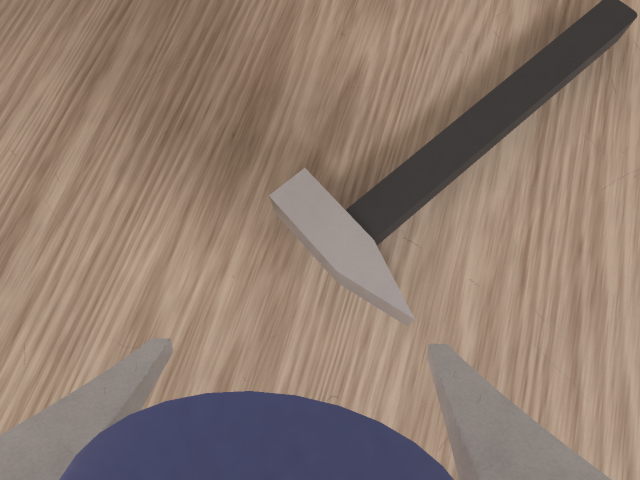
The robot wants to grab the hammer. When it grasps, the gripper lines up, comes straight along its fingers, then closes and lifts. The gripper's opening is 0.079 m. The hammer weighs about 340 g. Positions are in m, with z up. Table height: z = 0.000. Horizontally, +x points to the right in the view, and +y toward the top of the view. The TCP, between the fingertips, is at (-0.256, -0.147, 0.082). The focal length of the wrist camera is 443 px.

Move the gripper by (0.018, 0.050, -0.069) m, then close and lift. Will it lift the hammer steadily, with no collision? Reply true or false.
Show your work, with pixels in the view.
Open fingertips: (269, 253) and (431, 255)
Their height above the table: 0.013 m
Way in: clear.
The fingers overlap it by 0.015 m from their tips.
Width at the pads: 0.035 m
Once gripped, the pads press on it about 10° from head-on.
Weight: about 340 g
Center of mass: (357, 223)
The pads can hold that.
Answer: true

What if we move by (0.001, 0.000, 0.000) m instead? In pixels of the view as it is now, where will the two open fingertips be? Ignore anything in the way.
(175, 345) and (430, 350)

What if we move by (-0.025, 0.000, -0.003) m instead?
(100, 346) and (345, 351)

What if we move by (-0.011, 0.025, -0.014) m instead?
(164, 276) and (384, 279)

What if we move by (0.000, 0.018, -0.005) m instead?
(182, 291) and (420, 294)
